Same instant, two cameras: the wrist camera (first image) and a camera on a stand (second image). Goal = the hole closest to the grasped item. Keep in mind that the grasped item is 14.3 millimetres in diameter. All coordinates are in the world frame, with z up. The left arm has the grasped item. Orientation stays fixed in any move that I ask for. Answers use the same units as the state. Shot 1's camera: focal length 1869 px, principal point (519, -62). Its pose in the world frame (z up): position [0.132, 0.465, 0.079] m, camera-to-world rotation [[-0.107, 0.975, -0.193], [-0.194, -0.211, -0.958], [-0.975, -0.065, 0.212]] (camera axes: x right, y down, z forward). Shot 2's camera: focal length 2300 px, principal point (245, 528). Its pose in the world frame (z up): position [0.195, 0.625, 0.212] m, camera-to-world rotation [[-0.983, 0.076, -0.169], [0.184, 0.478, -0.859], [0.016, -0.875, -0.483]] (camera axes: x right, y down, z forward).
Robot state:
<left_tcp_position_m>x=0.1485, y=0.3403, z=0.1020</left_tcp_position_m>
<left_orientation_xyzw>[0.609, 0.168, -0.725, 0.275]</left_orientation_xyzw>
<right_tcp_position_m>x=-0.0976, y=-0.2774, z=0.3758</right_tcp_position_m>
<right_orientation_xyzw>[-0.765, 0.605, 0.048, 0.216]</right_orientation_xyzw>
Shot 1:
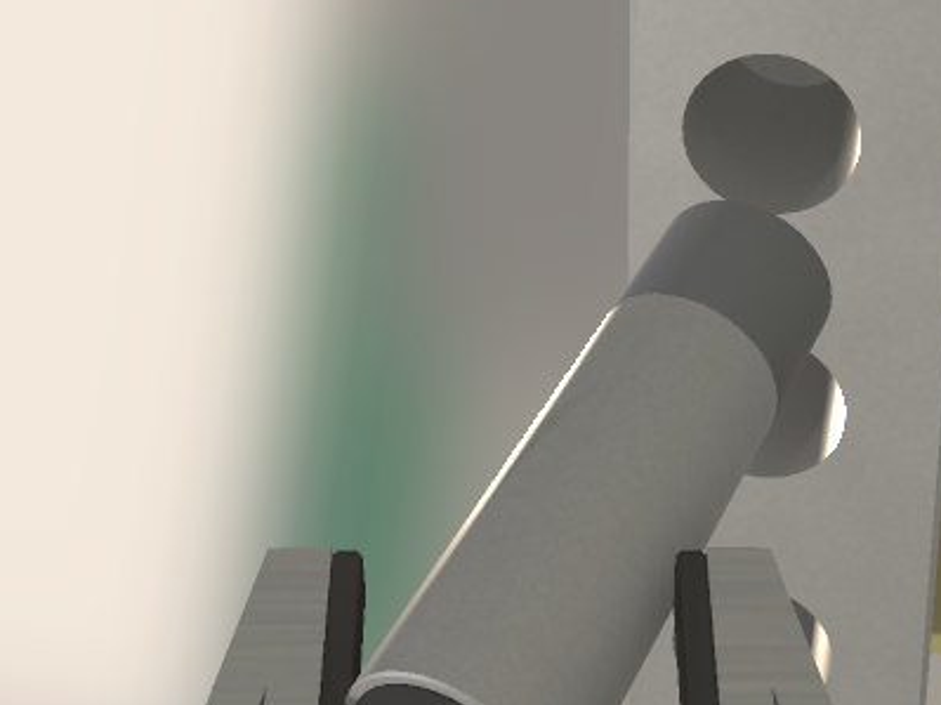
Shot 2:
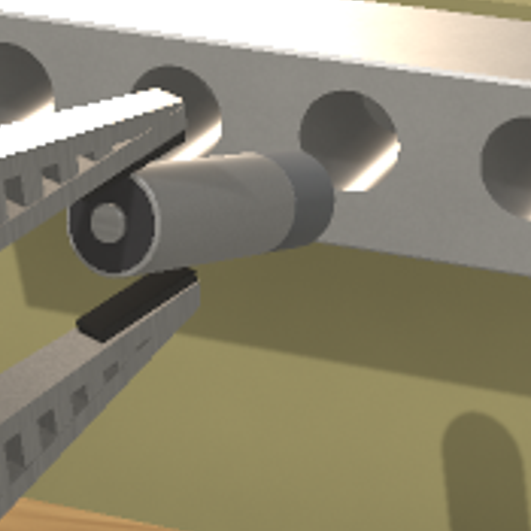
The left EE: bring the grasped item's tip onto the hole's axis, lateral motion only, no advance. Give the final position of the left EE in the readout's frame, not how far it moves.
x=0.1488, y=0.3401, z=0.1026
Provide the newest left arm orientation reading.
[0.609, 0.168, -0.725, 0.275]
